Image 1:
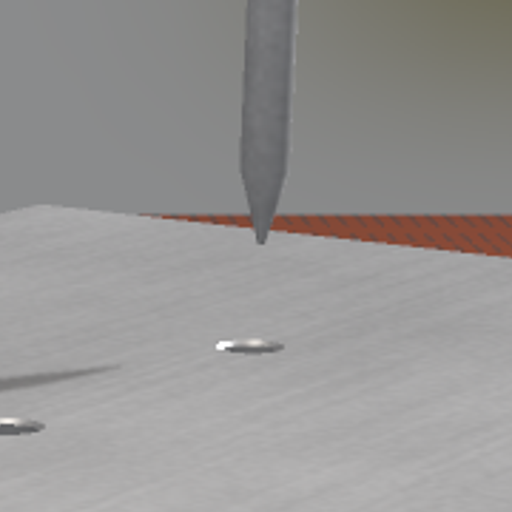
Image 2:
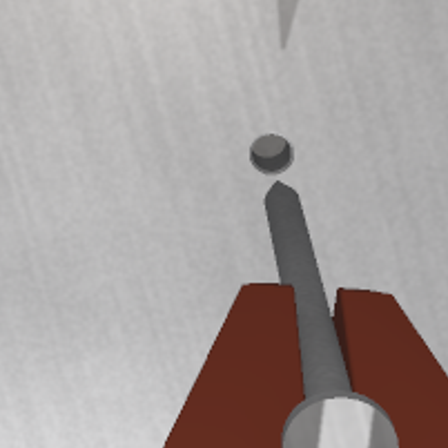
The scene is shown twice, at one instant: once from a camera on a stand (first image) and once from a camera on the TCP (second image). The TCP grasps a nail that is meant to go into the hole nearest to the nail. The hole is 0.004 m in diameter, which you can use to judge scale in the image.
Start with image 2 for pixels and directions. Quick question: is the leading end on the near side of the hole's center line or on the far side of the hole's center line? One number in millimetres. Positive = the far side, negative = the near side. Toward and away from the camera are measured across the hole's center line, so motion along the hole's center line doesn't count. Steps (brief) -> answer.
Image 2: leading end at (277, 182), hole at (271, 153)
Image 1: leading end at (261, 243), hole at (250, 346)
Let g be the gap along the axis, d the offset away from image 2's camera, and s the offset to the right in image 2
s ≈ -0.4 mm
In image 2 it looks 2.9 mm out along the axis: 0.31 g + 0.95 d = 2.9
In image 1 it looks 6.9 mm out along the axis: 0.98 g + 0.17 d + 0.09 s = 6.9
Solving: g = 6.9 mm, d = 0.8 mm
Final answer: 0.8
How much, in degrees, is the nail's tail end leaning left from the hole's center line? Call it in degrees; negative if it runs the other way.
2
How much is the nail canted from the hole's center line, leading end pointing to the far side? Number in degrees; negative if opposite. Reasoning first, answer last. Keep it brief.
If it were straight, the nail would be seen about 19° from end-on
It's seen about 21° from end-on
Its tail end leans 21 - 19 = 2° to the far side, so its leading end points to the near side
Final answer: -2
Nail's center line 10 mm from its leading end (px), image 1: (268, 93)
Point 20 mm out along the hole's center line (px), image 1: (252, 46)
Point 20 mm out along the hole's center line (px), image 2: (293, 220)
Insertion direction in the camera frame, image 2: [0.10, -0.21, 0.97]
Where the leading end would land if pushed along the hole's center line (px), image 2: (270, 161)
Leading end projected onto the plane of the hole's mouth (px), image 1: (260, 345)
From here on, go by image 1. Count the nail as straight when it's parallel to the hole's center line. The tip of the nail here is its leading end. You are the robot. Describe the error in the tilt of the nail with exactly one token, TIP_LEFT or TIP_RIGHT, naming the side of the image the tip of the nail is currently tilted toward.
TIP_LEFT
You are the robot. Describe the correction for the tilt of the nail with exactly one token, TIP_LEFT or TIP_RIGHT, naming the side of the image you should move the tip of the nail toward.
TIP_RIGHT
